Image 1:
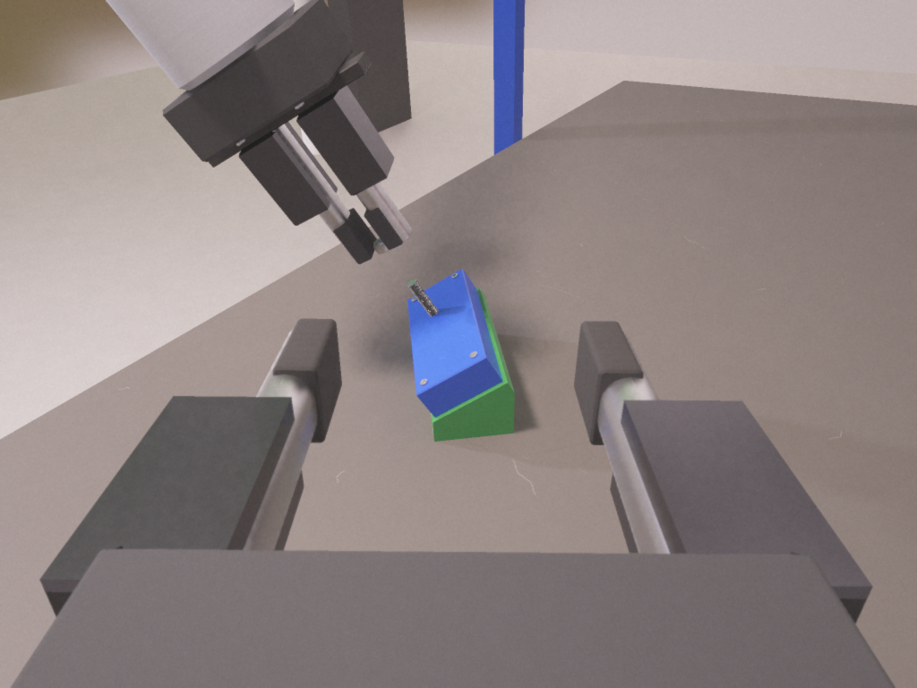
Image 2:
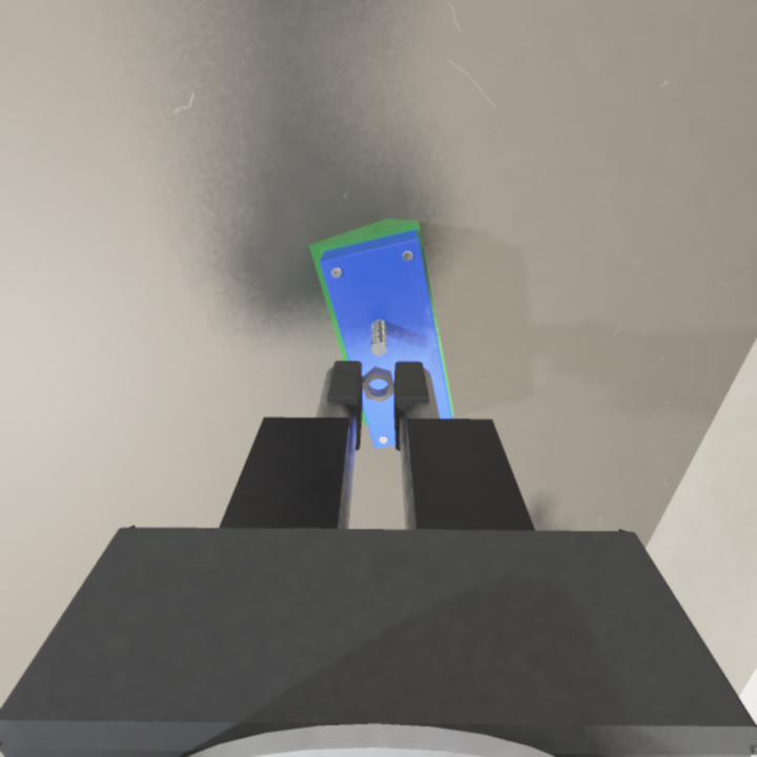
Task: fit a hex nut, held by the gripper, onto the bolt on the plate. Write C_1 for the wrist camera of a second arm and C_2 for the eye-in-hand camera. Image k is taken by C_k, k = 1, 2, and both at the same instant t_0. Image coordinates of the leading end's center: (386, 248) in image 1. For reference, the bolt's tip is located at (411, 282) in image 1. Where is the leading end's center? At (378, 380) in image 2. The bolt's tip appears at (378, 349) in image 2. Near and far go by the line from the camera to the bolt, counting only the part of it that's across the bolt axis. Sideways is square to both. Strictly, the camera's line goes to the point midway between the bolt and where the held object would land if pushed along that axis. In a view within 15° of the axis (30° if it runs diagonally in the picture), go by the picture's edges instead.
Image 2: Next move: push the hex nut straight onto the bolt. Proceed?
Yes. It's lined up and straight, so push it straight on.
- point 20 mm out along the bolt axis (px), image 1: (391, 254)
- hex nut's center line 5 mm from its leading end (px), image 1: (380, 240)
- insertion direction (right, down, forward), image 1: [0.50, 0.68, 0.53]
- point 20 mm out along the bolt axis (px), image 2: (378, 374)
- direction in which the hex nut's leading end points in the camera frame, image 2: [0.00, -0.48, 0.88]
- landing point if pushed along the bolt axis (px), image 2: (378, 349)
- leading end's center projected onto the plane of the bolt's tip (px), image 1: (411, 282)
